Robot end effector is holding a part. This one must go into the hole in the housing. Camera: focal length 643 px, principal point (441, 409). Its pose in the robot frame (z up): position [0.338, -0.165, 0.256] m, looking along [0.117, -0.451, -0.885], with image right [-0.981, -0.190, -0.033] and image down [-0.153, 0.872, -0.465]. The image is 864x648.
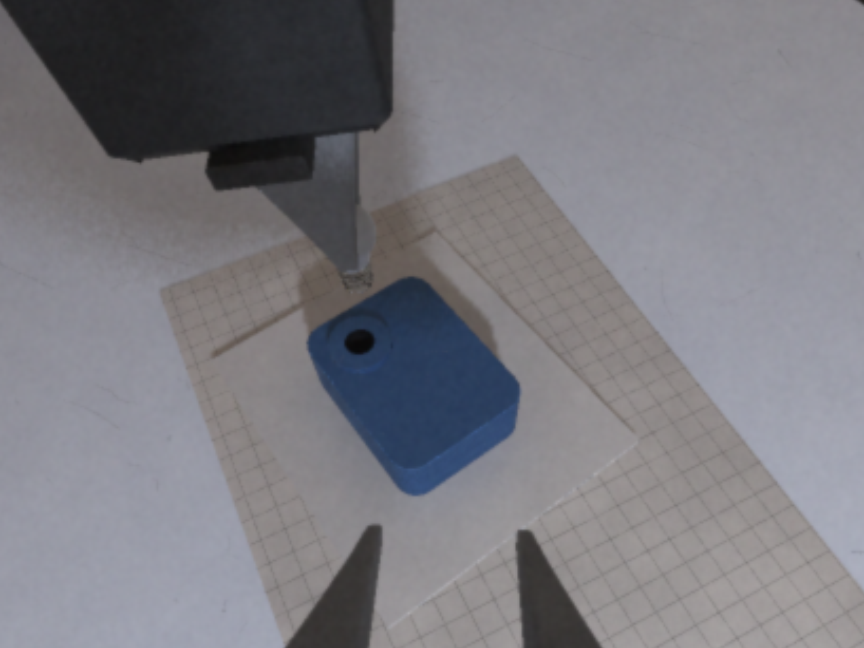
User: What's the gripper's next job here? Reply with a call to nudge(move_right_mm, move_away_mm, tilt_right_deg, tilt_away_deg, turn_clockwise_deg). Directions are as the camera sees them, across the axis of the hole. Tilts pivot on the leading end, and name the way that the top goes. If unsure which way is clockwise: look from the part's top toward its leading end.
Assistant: nudge(-4.7, 1.5, 0, 2, 0)

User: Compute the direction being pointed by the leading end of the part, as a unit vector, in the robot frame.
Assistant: [0.01, -0.03, -1.00]

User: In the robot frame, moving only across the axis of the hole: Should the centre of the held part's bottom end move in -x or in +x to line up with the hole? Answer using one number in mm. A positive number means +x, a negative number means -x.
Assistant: 4.9

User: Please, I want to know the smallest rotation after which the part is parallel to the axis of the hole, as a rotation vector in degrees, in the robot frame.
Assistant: [2, 0, 0]

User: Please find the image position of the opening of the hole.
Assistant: (359, 341)

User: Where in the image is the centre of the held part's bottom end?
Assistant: (357, 280)

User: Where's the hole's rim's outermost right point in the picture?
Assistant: (374, 338)

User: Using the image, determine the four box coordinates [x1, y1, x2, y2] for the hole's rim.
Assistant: [344, 329, 374, 354]

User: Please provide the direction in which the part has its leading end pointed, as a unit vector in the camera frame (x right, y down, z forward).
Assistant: [0.03, 0.44, 0.90]

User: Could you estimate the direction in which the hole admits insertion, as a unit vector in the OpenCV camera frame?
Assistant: [0.03, 0.46, 0.88]

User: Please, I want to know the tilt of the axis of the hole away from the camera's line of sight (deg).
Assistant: 35°

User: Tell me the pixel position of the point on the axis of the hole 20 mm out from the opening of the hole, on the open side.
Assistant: (352, 312)

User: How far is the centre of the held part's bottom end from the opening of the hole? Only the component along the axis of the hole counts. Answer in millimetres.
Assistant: 39.4 mm

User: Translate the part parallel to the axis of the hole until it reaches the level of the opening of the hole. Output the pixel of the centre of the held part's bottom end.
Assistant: (371, 342)
